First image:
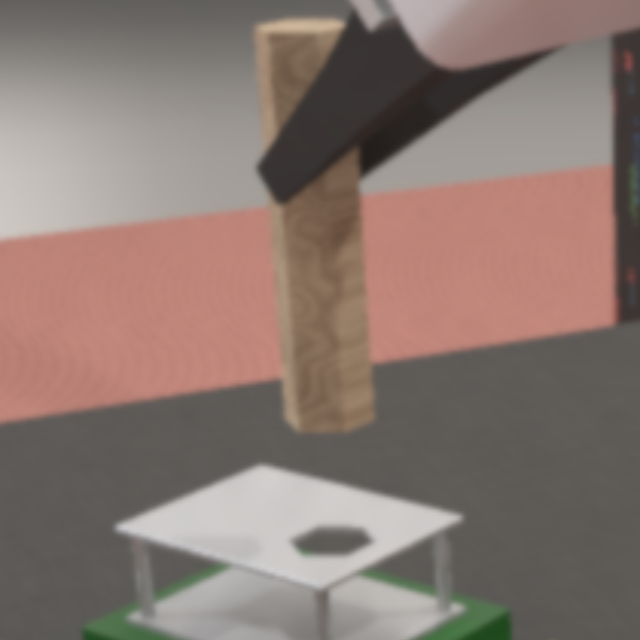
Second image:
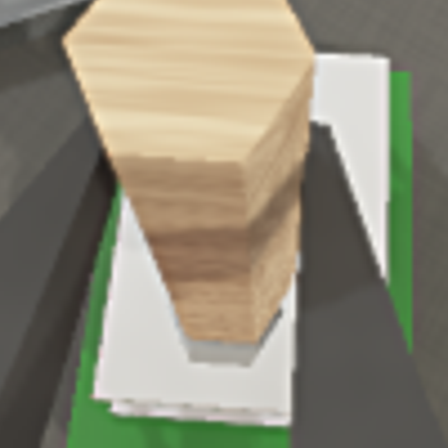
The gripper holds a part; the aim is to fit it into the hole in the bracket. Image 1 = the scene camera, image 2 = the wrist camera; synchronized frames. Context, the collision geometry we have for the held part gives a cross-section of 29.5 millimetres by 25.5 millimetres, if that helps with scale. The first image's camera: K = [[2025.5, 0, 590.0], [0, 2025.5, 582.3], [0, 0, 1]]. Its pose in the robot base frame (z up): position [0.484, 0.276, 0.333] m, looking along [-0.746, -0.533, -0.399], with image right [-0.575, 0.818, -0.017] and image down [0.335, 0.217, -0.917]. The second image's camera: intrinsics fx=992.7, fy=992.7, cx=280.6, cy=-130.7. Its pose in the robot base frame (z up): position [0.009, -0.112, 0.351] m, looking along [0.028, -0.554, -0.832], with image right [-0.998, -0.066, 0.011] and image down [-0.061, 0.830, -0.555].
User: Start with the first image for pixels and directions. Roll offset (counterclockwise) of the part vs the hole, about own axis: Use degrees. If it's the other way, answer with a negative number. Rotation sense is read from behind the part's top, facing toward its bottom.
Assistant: 0
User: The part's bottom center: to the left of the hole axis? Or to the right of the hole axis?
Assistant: right
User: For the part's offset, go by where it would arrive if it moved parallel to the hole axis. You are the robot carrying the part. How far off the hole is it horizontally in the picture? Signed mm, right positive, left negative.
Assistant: +2.1 mm
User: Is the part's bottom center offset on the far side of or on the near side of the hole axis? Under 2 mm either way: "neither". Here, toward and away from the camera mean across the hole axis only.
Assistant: neither
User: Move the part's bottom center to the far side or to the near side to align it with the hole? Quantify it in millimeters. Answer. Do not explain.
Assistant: near side, 0.7 mm
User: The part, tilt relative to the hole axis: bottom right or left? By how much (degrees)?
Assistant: 0°
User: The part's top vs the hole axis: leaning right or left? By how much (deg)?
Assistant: 0°
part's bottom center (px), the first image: [330, 419]
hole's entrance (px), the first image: [332, 540]
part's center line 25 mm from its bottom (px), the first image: [324, 345]
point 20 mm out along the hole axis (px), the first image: [328, 484]
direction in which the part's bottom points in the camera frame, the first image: [0.02, 0.92, 0.40]
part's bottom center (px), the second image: [226, 278]
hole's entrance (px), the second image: [225, 308]
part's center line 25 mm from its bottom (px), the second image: [222, 251]
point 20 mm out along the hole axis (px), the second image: [222, 292]
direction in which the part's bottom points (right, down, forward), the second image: [-0.01, 0.55, 0.83]
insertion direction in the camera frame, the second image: [-0.01, 0.55, 0.83]
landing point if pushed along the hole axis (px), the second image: [232, 313]
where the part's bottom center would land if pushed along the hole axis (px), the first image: [338, 539]
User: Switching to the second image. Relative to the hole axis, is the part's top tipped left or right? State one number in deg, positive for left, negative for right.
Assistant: 0
